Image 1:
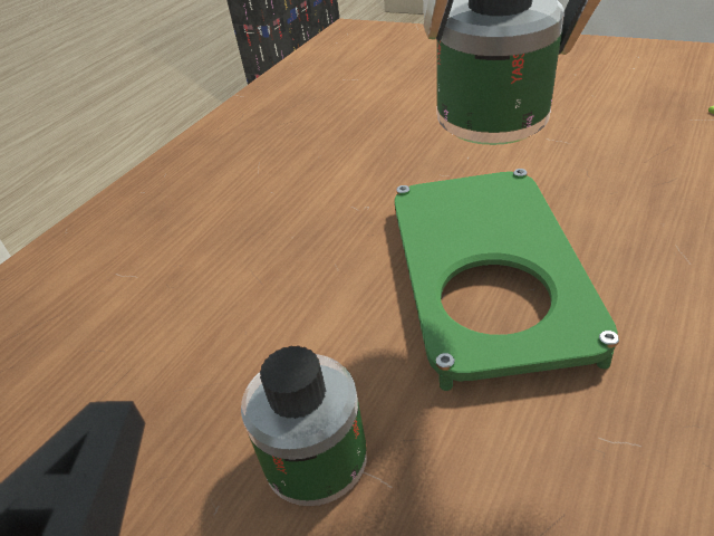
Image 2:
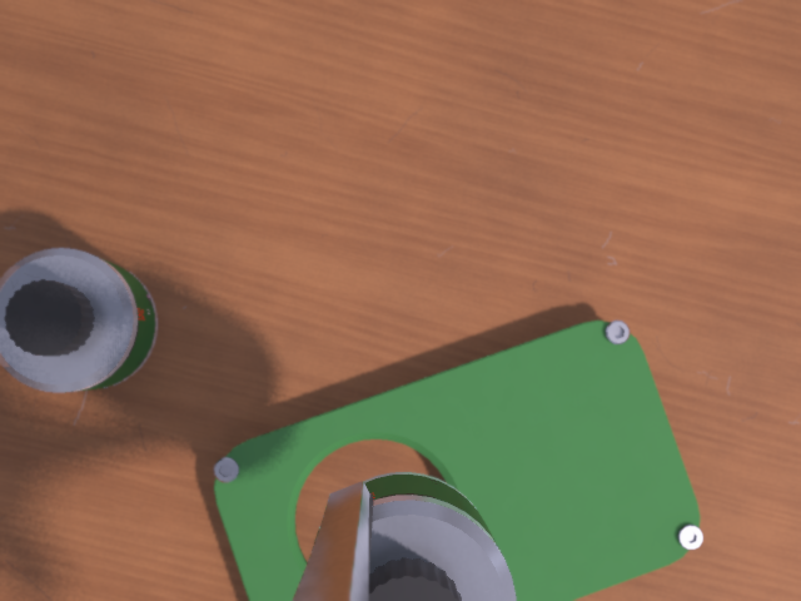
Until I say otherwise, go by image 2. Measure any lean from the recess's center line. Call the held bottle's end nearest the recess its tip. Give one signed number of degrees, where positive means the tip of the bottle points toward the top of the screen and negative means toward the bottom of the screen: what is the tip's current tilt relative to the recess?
2
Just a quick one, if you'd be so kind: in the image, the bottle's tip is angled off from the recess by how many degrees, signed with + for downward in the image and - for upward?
-2°
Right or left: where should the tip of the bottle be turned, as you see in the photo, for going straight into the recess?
left
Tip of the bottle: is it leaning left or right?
Right.
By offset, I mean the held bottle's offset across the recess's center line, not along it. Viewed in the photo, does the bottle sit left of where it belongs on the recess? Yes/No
No
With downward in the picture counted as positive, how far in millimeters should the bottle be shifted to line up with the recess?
+3 mm
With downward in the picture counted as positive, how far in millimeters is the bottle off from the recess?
-3 mm
